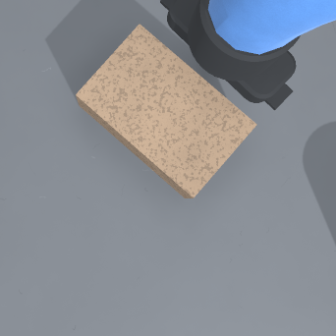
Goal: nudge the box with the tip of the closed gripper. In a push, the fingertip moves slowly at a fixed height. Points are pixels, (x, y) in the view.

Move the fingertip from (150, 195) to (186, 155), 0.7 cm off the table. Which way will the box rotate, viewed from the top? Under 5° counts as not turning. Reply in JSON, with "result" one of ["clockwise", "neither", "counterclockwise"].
{"result": "counterclockwise"}
